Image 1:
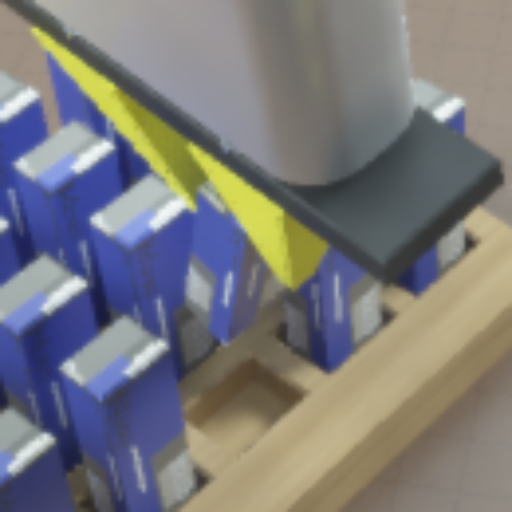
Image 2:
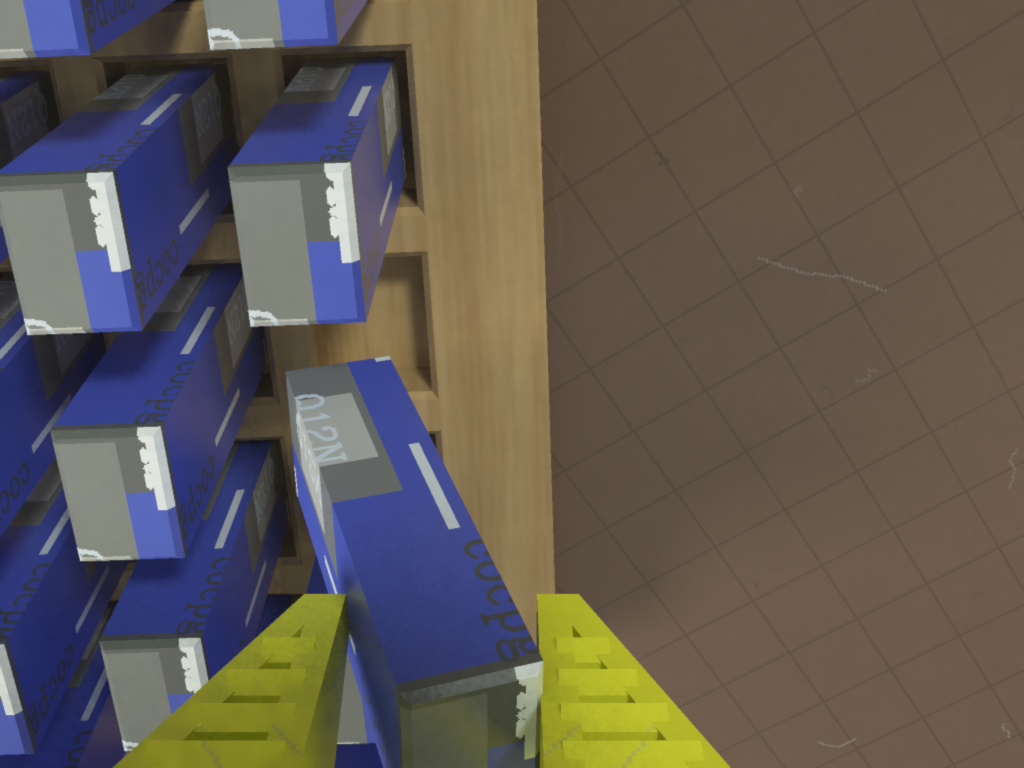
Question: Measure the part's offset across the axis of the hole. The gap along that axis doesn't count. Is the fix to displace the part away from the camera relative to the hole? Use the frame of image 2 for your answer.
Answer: Yes
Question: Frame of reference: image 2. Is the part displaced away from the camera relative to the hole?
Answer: No
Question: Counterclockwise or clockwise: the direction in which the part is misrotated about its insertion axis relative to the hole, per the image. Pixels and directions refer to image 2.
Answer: clockwise
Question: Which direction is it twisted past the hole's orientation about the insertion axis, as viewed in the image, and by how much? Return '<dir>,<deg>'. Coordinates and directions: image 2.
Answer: clockwise,2
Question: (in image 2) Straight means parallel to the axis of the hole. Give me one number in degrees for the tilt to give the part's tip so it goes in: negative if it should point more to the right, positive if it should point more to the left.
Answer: -19°
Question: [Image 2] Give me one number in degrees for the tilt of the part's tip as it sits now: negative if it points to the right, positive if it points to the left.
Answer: +19°
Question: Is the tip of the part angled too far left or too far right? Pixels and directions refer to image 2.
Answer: Too far left
